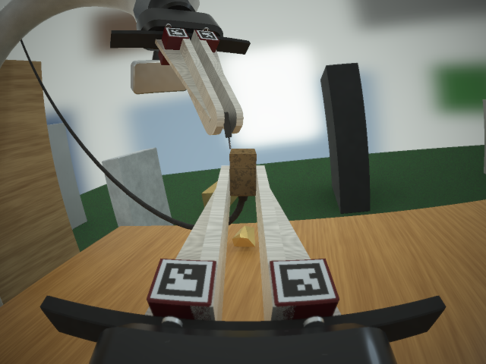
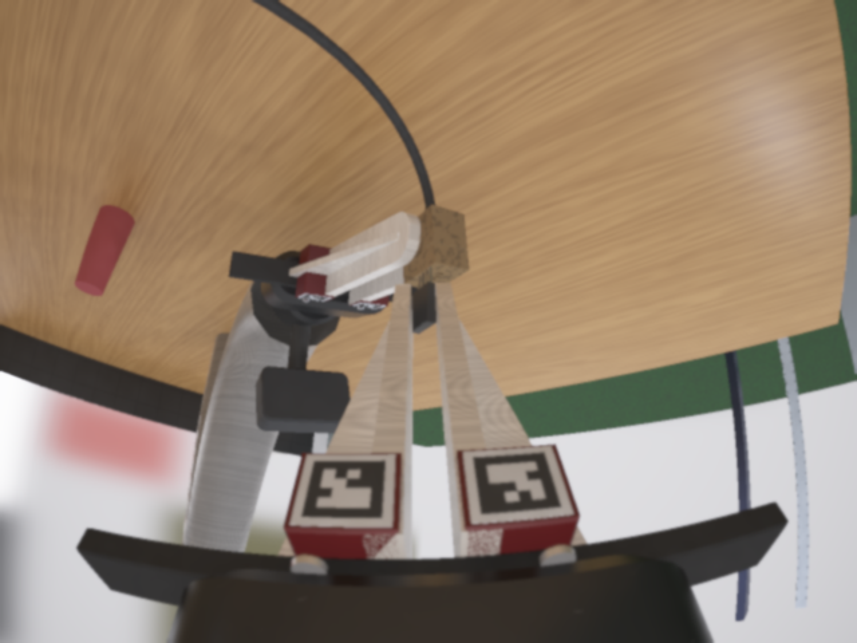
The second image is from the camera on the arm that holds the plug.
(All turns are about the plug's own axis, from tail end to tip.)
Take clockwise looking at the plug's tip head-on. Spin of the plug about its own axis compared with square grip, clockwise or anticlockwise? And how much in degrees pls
31.5° anticlockwise
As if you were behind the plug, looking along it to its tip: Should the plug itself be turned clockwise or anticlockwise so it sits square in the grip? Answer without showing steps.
anticlockwise
